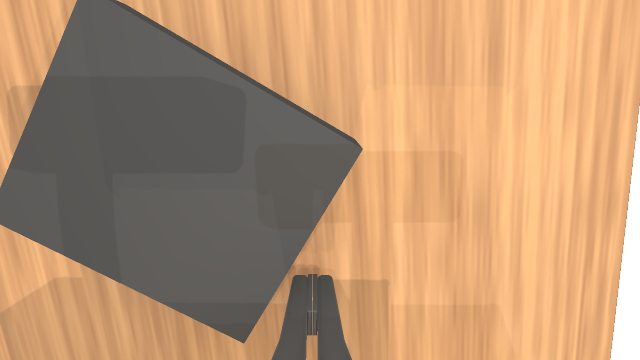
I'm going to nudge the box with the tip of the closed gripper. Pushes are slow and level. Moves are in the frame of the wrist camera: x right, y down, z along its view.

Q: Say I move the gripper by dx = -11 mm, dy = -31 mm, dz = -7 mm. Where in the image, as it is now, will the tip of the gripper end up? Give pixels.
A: [280, 202]

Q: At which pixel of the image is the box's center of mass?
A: [185, 175]

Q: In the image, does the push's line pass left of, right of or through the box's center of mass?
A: Right of it

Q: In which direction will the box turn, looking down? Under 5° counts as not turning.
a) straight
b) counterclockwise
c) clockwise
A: b
